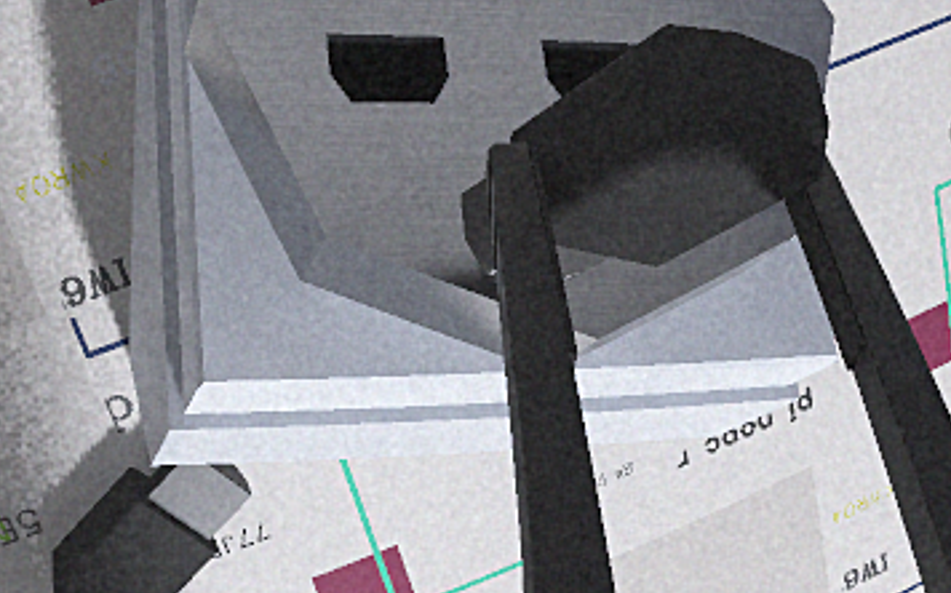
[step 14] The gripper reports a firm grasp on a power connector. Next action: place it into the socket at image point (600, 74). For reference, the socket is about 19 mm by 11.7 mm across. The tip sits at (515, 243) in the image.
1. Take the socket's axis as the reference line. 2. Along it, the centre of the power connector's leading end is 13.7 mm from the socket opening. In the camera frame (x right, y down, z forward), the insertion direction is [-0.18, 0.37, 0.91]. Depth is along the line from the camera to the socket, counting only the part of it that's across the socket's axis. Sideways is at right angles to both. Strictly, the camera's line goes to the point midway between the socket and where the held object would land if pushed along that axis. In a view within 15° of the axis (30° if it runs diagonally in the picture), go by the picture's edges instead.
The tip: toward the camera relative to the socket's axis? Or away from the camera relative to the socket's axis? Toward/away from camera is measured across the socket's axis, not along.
Toward

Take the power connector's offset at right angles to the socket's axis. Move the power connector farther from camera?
Yes

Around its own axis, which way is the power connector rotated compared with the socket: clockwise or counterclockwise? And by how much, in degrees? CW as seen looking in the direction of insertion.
Clockwise, 3°

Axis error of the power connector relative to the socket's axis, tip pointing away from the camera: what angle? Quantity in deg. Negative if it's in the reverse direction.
-17
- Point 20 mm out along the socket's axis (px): (649, 16)
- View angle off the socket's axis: 35°
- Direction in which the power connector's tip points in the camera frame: [-0.50, 0.40, 0.77]
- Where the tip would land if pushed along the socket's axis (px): (485, 273)
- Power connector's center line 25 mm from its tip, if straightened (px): (581, 177)
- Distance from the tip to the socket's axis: 41.3 mm
